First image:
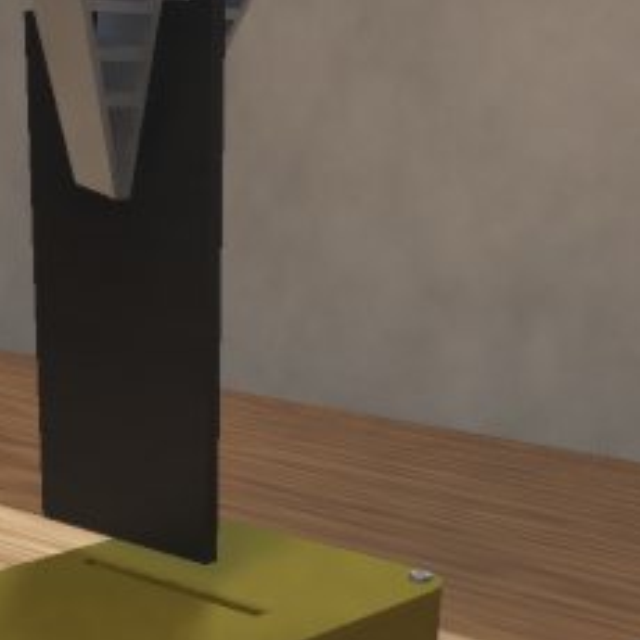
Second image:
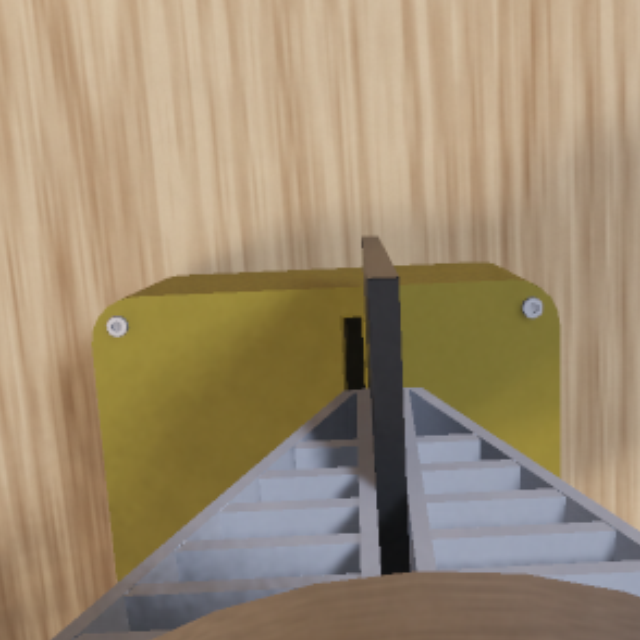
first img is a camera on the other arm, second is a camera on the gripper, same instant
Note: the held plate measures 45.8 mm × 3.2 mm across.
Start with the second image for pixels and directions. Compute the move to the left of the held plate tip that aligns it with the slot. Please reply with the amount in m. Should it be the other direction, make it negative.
0.0033

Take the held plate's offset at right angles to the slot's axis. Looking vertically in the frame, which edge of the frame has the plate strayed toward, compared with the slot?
The top edge

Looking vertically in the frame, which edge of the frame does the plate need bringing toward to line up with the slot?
The bottom edge
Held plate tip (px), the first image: (125, 538)
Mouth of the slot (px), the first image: (168, 583)
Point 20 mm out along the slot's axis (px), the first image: (169, 477)
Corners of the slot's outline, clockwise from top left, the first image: (78, 559), (92, 555), (269, 610), (255, 615)
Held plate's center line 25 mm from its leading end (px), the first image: (123, 409)
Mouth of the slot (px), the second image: (358, 433)
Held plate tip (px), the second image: (375, 357)
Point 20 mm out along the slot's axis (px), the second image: (358, 459)
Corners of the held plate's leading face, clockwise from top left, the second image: (361, 236), (378, 235), (388, 471), (372, 472)
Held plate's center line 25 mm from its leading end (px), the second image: (377, 381)
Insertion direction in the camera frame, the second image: [-0.02, -0.22, 0.98]
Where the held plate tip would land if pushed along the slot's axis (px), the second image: (374, 353)
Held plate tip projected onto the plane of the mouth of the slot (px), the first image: (125, 561)
